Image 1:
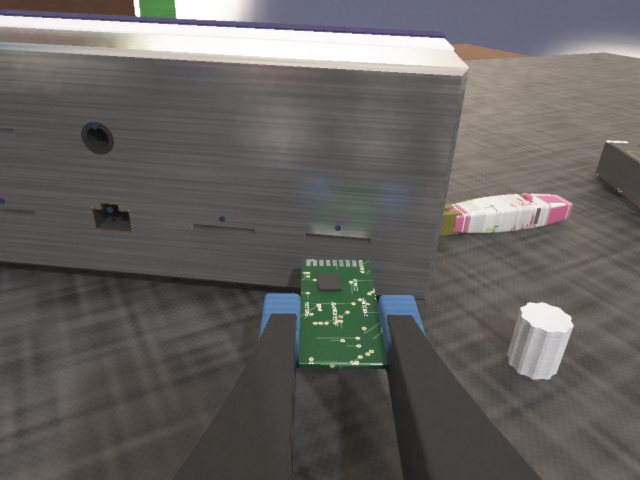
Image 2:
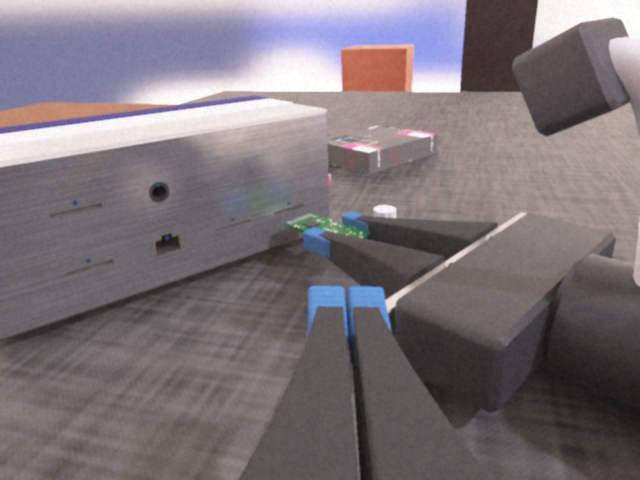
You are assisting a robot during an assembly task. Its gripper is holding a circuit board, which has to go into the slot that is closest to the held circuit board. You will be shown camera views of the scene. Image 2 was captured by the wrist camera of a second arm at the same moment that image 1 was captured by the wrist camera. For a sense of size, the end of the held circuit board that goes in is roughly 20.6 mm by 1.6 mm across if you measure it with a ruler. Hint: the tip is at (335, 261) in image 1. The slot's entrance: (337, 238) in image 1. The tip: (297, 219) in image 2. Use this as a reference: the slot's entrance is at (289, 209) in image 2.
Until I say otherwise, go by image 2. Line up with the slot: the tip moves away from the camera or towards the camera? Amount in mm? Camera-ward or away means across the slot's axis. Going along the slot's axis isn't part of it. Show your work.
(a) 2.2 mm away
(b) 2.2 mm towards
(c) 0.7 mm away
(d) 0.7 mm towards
Image 2: tip at (297, 219), slot at (289, 209)
Image 1: tip at (335, 261), slot at (337, 238)
Let g be the gap along the axis, d the offset away from image 2's camera, and s the offset downward in image 2
s ≈ 3.2 mm
In image 2 it looks 6.7 mm out along the axis: 0.63 g + 0.77 d - 0.01 s = 6.7
In image 1 it looks 0.4 mm across the axis (right is positive): 0.88 d - 0.48 s = 0.4
Solving: g = 8.0 mm, d = 2.2 mm
Answer: b
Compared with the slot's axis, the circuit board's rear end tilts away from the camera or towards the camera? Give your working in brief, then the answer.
If it were straight, the circuit board would be seen about 41° from end-on
It's seen about 46° from end-on
Its rear end leans 46 - 41 = 5° away from the camera, so its tip points towards the camera
Answer: Away
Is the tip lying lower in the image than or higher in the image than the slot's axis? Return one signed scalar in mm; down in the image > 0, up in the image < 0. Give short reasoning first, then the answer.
Tip at (297, 219), slot at (289, 209)
Gap along the axis ≈ 7.8 mm
Pushed straight in, it lands at (289, 215)
Its miss has a component of 5.5 px down in the image
Scale that way ≈ 1.7 px/mm
Offset = 5.5 / 1.7 = 3.2 mm
Answer: 3.2
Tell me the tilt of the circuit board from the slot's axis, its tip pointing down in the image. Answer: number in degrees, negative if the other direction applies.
3
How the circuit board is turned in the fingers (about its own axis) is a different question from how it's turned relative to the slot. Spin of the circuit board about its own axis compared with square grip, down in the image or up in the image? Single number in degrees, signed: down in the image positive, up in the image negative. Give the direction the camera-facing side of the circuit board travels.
0
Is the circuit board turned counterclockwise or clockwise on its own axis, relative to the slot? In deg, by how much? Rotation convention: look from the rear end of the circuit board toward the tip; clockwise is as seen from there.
Counterclockwise, 1°
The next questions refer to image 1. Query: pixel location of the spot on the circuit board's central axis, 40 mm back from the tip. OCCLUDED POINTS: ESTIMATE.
(342, 348)
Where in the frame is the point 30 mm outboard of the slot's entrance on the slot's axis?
(329, 291)
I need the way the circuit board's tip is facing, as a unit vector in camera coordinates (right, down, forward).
[-0.01, -0.49, 0.87]
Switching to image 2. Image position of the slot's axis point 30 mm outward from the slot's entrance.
(321, 223)
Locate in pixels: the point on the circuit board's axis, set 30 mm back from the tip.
(335, 232)
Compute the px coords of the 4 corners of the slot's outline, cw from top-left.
(273, 212), (303, 203), (303, 207), (274, 215)
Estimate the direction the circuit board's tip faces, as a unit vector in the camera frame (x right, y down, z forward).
[-0.72, -0.26, 0.64]
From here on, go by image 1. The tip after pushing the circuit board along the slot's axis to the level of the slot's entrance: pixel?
(337, 249)
